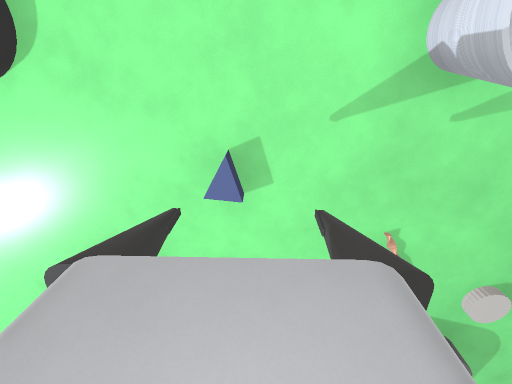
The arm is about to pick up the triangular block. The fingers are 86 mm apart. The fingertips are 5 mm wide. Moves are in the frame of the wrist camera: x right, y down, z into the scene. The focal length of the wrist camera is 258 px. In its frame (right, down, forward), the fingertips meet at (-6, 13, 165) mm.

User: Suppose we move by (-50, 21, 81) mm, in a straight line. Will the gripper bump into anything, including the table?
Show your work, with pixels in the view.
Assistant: Path of the gripper's tip: (247, 211) to (198, 227)
Height above the table: 79 mm to 14 mm
Nothing is in the way.
Answer: No

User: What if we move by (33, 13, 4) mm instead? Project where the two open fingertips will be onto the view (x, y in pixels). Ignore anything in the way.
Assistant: (233, 229) and (365, 231)

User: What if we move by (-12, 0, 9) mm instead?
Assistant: (167, 210) and (293, 211)

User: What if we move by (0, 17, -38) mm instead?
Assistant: (158, 250) and (332, 253)

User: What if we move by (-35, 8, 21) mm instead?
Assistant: (140, 220) and (258, 221)

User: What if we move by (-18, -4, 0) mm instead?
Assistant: (153, 204) and (287, 206)

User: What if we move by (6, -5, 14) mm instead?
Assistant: (195, 202) and (319, 203)

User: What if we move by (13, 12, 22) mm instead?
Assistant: (207, 225) and (325, 227)

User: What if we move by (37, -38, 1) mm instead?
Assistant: (237, 152) and (371, 152)
